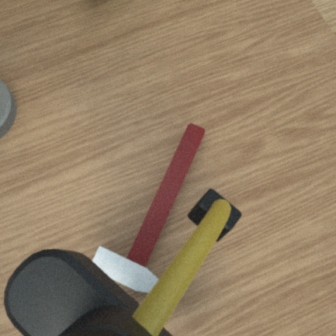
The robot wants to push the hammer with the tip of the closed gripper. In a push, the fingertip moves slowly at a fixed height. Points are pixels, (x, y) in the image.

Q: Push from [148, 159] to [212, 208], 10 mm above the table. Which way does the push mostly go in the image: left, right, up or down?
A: right

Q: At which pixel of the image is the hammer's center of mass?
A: [132, 263]

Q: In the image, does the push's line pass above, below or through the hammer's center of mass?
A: Above it

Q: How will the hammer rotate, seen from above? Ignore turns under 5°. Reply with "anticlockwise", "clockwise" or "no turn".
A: clockwise
